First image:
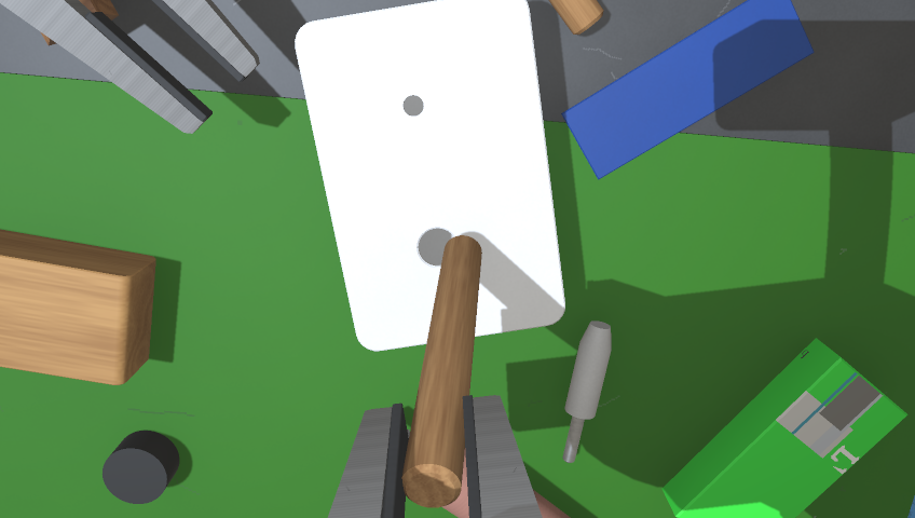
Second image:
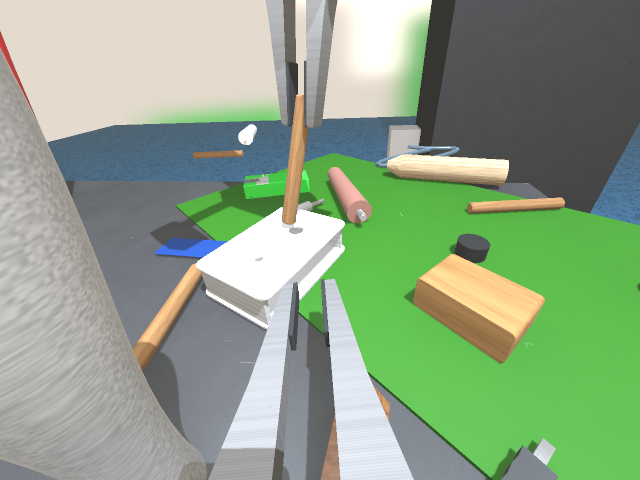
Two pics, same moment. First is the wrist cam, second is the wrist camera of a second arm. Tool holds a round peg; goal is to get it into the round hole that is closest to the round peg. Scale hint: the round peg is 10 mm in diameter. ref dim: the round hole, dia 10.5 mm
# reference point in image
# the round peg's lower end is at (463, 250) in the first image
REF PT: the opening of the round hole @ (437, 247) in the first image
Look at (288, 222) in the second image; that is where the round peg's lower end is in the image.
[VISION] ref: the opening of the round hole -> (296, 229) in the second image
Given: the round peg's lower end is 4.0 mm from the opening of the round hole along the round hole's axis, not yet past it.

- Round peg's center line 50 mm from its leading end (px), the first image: (446, 369)
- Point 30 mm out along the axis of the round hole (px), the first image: (435, 282)
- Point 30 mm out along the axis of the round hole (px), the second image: (291, 190)
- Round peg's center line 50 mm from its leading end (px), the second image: (297, 150)
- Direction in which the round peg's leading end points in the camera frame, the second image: [-0.16, 0.89, 0.42]
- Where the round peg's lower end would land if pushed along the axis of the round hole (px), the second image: (289, 226)
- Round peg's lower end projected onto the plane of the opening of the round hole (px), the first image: (462, 246)
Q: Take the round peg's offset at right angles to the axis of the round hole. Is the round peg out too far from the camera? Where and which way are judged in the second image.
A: Yes
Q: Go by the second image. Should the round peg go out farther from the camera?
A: No
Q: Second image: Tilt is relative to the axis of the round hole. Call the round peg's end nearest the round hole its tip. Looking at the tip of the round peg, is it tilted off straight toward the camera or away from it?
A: Toward
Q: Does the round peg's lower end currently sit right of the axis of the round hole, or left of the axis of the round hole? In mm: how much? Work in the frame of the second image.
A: Left, 5 mm
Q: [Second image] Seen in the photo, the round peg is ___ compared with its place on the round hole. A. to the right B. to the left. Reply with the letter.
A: B
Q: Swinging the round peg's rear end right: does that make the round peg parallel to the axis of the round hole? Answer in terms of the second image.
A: No
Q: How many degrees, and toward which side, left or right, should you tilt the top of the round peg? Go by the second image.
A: 13 degrees, left
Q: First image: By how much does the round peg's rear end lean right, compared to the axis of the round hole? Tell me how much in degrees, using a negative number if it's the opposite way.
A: -5
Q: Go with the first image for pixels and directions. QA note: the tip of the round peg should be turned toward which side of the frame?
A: Left
